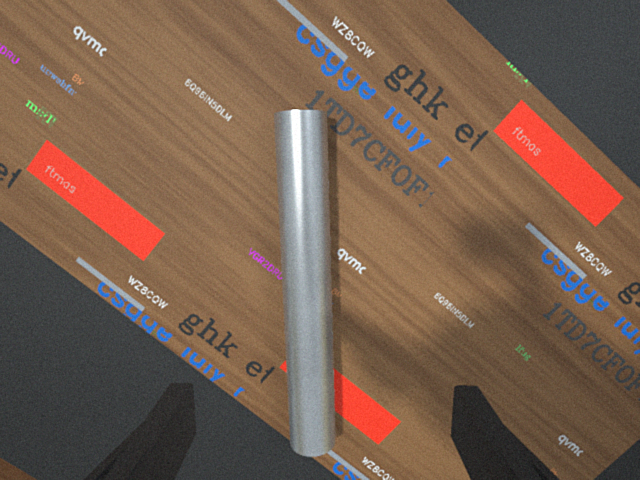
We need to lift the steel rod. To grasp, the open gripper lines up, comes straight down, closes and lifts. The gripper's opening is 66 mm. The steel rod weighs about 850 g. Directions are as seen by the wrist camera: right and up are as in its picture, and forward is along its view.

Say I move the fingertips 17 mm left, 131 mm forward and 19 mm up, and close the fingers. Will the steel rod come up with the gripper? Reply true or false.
true

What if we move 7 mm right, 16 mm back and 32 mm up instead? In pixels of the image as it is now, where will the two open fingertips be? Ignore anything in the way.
(204, 291) and (506, 293)

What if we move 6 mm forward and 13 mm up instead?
(201, 353) and (445, 355)

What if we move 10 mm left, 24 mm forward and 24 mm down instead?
(185, 451) and (393, 453)

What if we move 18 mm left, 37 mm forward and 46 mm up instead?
(177, 233) and (366, 234)

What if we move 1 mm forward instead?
(196, 407) and (450, 409)

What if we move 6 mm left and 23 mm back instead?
(128, 456) and (456, 459)

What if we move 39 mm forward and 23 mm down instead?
(228, 429) and (416, 431)
